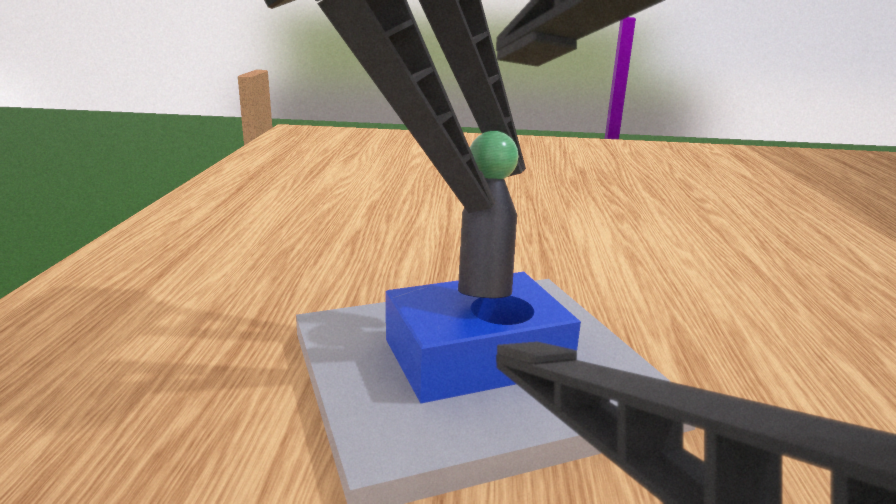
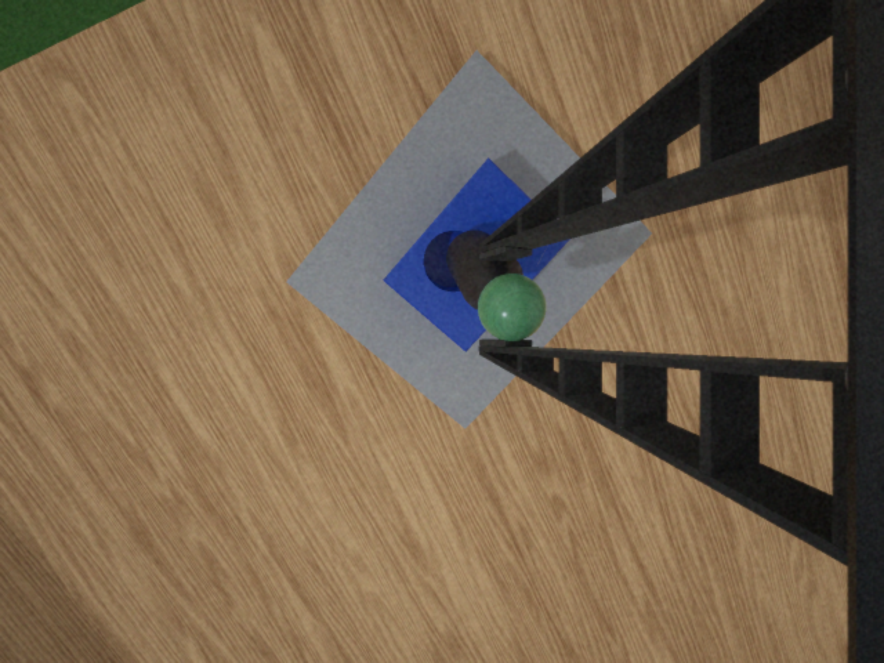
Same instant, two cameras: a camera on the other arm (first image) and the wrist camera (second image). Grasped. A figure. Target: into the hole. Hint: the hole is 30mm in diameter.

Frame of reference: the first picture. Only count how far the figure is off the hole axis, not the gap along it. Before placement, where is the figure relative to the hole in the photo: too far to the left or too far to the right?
It's too far to the left.
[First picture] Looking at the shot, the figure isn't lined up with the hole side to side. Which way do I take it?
Right
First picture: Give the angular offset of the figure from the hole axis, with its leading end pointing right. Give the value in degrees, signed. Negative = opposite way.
0
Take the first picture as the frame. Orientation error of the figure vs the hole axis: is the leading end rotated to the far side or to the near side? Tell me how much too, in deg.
15° to the near side
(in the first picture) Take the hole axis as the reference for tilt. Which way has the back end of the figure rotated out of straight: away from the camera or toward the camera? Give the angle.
Away from the camera, 15°
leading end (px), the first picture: (484, 292)
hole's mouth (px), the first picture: (502, 309)
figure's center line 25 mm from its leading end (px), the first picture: (488, 239)
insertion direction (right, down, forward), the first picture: [-0.03, 0.92, 0.39]
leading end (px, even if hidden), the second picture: (472, 256)
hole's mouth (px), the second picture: (453, 261)
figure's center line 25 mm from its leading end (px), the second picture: (484, 272)
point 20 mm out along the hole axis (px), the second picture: (457, 263)
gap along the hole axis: 7.7 mm
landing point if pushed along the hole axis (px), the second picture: (470, 256)
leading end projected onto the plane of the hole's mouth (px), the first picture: (483, 307)
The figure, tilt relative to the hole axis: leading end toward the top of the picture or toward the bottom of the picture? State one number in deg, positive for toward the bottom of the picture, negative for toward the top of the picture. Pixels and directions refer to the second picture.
-14
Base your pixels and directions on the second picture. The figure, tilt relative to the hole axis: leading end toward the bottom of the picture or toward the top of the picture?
up
